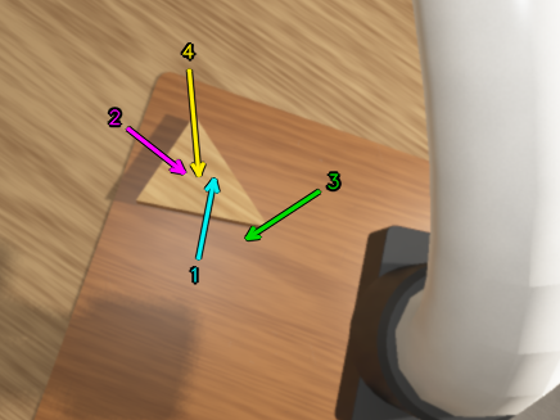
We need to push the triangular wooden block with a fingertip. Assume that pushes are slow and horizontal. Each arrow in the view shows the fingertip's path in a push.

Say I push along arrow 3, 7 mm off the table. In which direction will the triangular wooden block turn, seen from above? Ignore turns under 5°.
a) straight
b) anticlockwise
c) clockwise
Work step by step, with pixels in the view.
The push goes from [318, 191] to [247, 238].
In the view, it goes mostly left.
The center of mass is at [199, 182].
The push's line passes below the center of mass.
Pushing left, below the center of mass, turns it clockwise.
Answer: c
